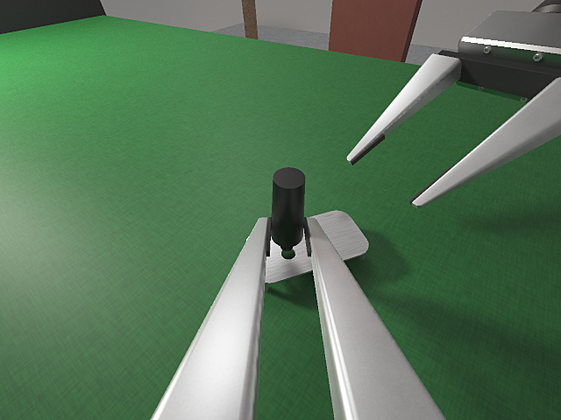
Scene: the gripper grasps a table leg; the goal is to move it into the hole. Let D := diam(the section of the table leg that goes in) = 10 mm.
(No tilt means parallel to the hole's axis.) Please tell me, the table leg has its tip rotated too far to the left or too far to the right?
Too far to the left.
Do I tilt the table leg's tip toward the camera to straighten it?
Yes.
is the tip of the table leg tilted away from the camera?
yes
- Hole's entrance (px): (288, 253)
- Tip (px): (286, 246)
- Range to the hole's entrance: 20.3 cm
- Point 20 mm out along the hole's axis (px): (288, 237)
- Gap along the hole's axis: 10.5 mm
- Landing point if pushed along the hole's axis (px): (286, 254)
